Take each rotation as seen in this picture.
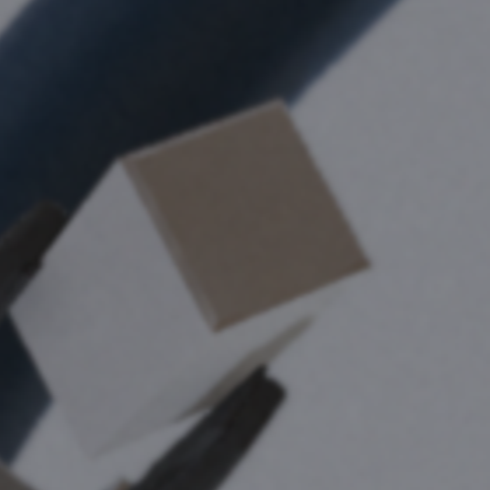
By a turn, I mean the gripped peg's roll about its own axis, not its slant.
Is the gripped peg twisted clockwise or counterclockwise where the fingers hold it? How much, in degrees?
27.0 deg clockwise
